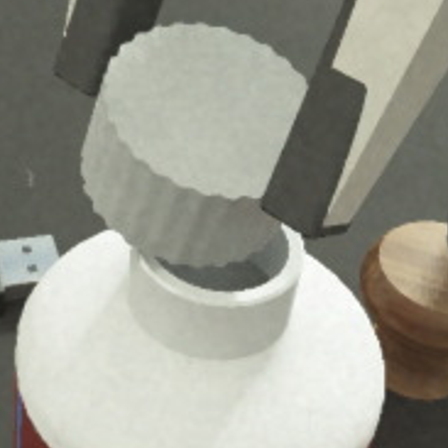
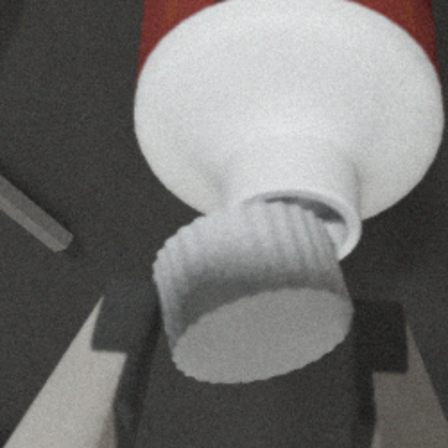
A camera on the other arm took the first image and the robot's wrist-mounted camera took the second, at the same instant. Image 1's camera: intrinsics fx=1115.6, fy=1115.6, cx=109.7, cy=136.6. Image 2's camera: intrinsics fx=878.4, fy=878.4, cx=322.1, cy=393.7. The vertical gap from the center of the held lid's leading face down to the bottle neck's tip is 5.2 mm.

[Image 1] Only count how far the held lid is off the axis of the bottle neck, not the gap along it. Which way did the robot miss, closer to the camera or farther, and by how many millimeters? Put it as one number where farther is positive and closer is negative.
+4.9 mm
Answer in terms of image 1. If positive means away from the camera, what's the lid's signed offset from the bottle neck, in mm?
+4.9 mm
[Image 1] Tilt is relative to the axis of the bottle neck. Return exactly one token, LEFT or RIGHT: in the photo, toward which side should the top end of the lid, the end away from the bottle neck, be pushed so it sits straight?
LEFT
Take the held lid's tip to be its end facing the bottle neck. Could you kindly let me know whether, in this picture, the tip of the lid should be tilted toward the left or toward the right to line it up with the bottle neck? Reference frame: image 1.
The tip should be tilted toward the right.
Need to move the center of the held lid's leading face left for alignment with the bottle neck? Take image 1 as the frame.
No
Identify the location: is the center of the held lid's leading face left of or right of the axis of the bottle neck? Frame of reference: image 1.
Left
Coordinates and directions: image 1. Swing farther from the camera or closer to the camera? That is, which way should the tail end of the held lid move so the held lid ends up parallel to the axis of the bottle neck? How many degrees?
Farther, 11°
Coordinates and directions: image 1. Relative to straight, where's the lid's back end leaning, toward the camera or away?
It's leaning toward the camera.
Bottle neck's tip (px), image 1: [218, 240]
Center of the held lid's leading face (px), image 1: [184, 177]
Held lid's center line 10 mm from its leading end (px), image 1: [205, 127]
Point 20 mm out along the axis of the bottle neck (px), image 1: [240, 113]
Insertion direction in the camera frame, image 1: [-0.06, 0.78, 0.62]
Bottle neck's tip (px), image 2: [290, 233]
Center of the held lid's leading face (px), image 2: [242, 258]
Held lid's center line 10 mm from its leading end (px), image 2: [258, 315]
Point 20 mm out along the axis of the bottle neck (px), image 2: [291, 347]
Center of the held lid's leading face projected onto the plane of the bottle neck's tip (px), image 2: [243, 230]
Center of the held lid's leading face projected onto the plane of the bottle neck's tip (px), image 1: [180, 208]
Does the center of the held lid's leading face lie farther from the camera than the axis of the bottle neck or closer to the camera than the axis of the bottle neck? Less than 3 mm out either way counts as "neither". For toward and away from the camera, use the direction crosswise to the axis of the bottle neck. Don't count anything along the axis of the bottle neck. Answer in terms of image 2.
neither
